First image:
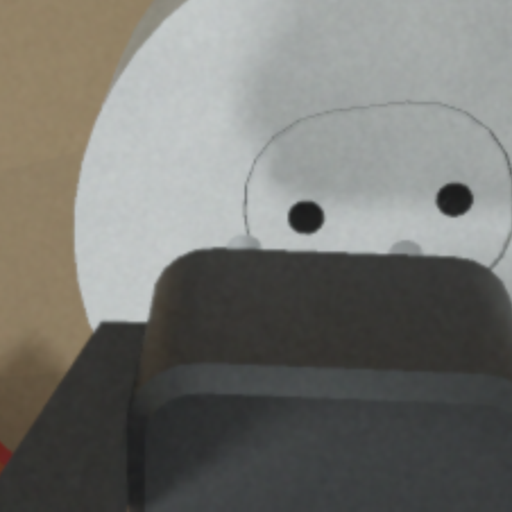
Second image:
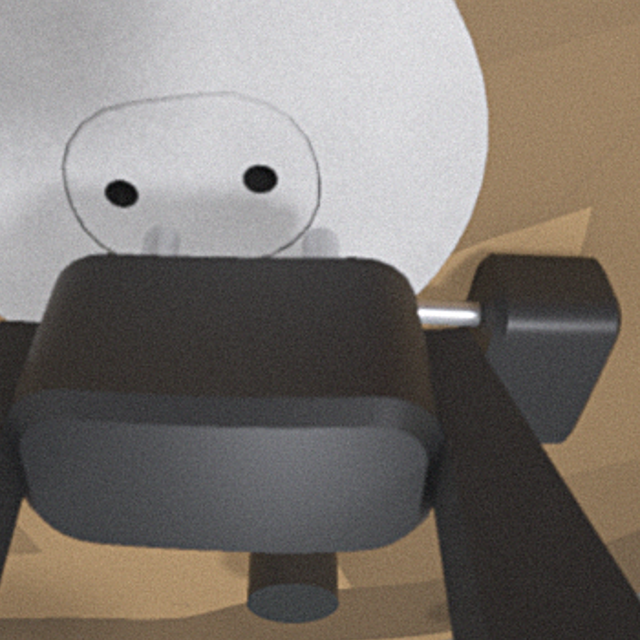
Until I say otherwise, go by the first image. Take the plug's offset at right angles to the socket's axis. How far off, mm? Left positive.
8 mm
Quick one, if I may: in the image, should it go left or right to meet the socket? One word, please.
right
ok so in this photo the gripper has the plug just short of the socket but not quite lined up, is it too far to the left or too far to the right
too far to the left
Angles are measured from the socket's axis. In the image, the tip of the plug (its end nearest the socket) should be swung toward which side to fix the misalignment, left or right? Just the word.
left
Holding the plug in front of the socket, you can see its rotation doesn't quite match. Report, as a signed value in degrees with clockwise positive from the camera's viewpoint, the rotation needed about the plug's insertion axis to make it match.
-9 degrees
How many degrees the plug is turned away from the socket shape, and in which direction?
9° clockwise
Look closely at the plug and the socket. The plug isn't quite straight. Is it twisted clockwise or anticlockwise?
clockwise
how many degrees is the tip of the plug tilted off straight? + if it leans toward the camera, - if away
+3°
